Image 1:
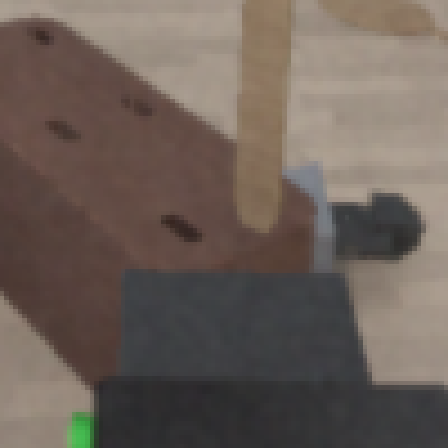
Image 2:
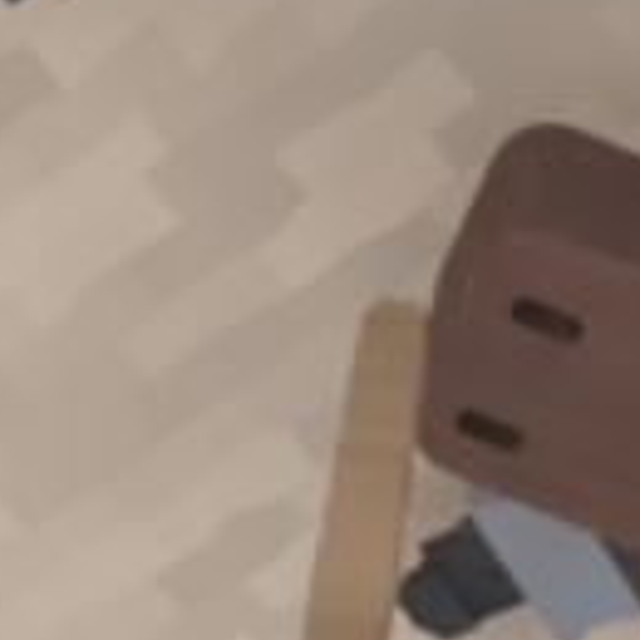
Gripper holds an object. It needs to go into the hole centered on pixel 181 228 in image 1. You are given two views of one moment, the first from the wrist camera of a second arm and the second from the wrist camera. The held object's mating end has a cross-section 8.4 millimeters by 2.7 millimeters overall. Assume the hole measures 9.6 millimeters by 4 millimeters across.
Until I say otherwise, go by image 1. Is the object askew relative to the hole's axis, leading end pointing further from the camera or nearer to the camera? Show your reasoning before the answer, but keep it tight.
If it were straight, the object would be seen about 55° from end-on
It's seen about 59° from end-on
Its back end leans 59 - 55 = 4° further from the camera, so its leading end points nearer to the camera
Answer: nearer
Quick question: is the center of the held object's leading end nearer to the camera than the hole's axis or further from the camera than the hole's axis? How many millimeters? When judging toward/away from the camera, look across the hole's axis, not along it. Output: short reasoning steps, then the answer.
Image 1: leading end at (255, 226), hole at (181, 228)
Image 2: leading end at (398, 305), hole at (546, 320)
Let g be the gap along the axis, d the offset away from image 1's camera, and s the offset to the right in image 1
s ≈ 12.3 mm
In image 1 it looks 0.7 mm out along the axis: 0.82 g + 0.57 d - 0.02 s = 0.7
In image 2 it looks -17.8 mm across the axis (right is positive): 0.51 d - 0.86 s = -17.8
Solving: g = 11.0 mm, d = -14.2 mm
Answer: 14.2 mm nearer
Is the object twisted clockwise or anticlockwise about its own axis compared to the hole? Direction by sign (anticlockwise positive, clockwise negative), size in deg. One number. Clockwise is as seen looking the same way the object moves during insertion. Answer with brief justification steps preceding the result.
Across its leading end, its midline runs from (242, 221) to (269, 231)
Matched to the hole, that would run from (245, 219) to (265, 233)
So it's rolled about 18° anticlockwise
Answer: +18
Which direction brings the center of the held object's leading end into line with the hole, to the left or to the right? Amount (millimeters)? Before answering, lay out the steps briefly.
Leading end at (255, 226), hole at (181, 228)
Gap along the axis ≈ 10.9 mm
Pushed straight in, it lands at (252, 281)
Its miss has a component of 73.1 px to the right
Scale that way ≈ 5.92 px/mm
Offset = 73.1 / 5.92 = 12.3 mm
Answer: 12.3 mm left
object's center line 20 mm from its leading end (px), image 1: (262, 113)
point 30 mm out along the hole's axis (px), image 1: (186, 76)
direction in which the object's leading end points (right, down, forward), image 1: [-0.02, 0.94, 0.35]
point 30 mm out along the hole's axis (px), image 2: (535, 439)
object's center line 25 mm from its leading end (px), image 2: (380, 416)
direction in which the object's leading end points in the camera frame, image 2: [0.18, -0.46, 0.87]
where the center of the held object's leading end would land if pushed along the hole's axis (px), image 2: (408, 267)
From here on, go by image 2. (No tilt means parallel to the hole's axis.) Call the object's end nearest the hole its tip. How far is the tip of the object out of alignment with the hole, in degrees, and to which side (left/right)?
2 degrees, left
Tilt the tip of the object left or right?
Right
